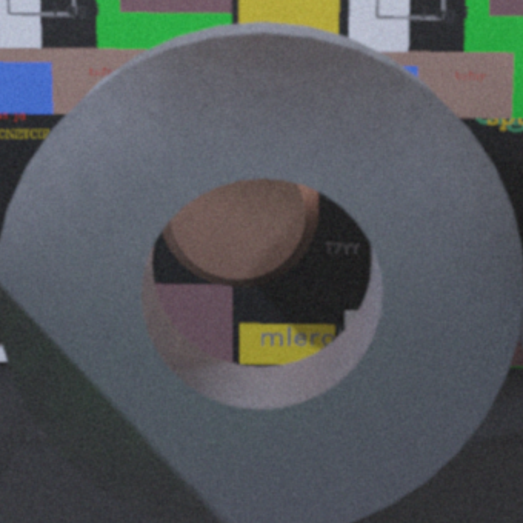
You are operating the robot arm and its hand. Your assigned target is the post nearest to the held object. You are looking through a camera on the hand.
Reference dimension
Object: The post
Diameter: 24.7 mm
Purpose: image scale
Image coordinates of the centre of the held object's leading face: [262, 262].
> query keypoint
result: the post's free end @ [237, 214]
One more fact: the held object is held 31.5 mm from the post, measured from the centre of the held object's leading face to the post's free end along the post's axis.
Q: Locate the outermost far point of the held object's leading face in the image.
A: [213, 482]
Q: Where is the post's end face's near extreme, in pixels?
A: [251, 149]
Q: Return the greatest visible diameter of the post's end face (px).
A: 135 px
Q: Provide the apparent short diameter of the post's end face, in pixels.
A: 130 px
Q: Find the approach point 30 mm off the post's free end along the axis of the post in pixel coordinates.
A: [219, 279]
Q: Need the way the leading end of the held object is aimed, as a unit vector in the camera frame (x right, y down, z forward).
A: [-0.04, -0.16, 0.99]
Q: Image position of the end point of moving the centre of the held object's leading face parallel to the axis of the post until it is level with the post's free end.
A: [273, 196]
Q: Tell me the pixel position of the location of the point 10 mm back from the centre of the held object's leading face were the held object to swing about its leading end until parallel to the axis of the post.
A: [257, 290]
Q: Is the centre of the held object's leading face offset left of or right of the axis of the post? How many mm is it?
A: Right, 5 mm
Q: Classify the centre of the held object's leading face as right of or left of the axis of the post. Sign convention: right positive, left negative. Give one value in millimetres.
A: 5
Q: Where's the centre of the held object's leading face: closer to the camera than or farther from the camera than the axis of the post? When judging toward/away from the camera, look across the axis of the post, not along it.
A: Closer
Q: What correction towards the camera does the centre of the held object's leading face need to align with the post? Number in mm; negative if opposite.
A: -4
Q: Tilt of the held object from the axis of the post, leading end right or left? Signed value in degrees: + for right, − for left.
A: -2.9
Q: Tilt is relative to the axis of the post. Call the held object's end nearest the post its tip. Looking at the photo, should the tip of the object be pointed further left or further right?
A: It should be pointed further right.
